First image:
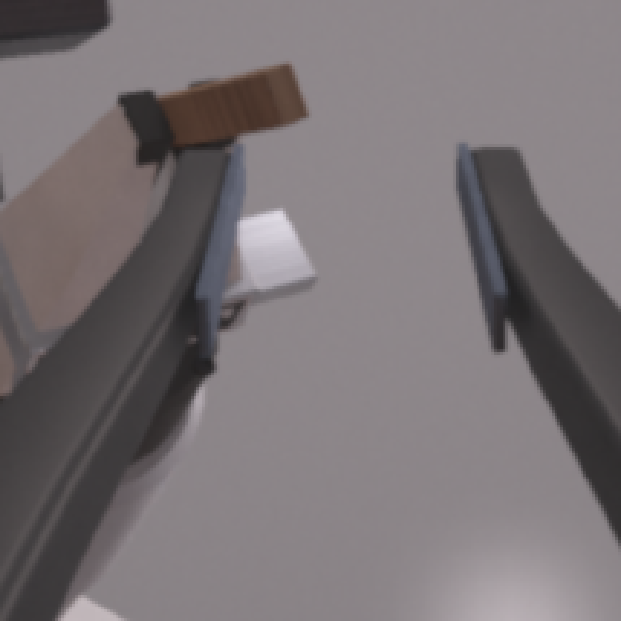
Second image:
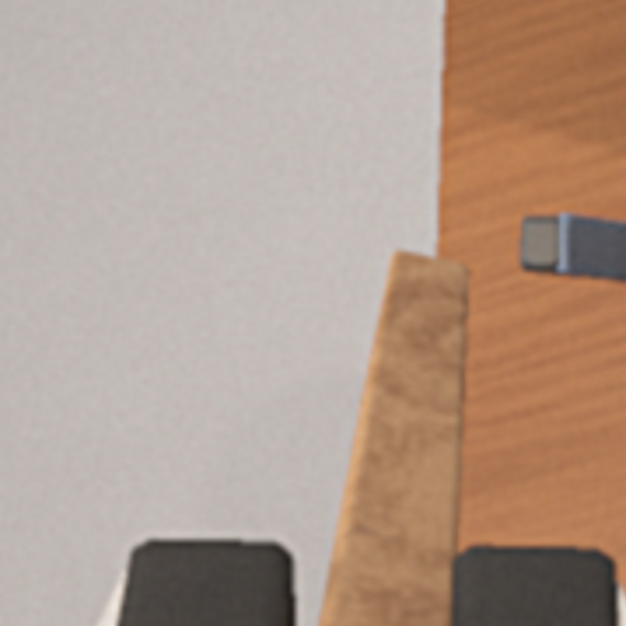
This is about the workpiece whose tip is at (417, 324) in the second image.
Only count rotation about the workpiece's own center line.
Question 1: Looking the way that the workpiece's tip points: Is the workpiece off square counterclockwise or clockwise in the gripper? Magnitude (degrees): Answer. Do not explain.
Clockwise, 10.9 deg
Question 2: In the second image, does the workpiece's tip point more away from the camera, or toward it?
Away
